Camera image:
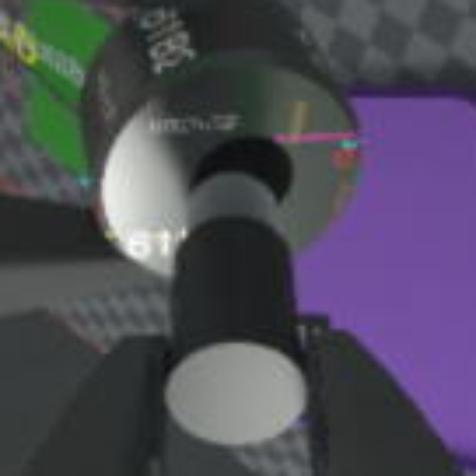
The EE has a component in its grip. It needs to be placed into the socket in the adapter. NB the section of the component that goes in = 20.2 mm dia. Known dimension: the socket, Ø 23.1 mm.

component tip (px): [231, 206]
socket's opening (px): [243, 181]
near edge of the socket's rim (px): [229, 140]
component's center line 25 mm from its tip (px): [233, 272]
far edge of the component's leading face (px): [241, 236]
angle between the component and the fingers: 0°
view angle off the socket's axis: 38°
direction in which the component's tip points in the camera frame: [0.00, -0.68, 0.73]
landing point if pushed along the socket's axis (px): [229, 199]
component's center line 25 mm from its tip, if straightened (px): [257, 279]
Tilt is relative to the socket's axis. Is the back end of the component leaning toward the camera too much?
Yes
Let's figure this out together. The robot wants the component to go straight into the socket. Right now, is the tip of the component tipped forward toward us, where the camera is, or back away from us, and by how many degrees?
Back away from us, 8 degrees.
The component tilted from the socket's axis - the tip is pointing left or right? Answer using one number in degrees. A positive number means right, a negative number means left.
9
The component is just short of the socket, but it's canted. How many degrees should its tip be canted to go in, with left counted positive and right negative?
+9°
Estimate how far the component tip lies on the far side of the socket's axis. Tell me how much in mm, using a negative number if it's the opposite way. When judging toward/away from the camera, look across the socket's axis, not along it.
3.2
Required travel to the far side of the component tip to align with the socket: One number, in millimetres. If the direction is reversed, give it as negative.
-3.2
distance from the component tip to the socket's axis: 5.4 mm
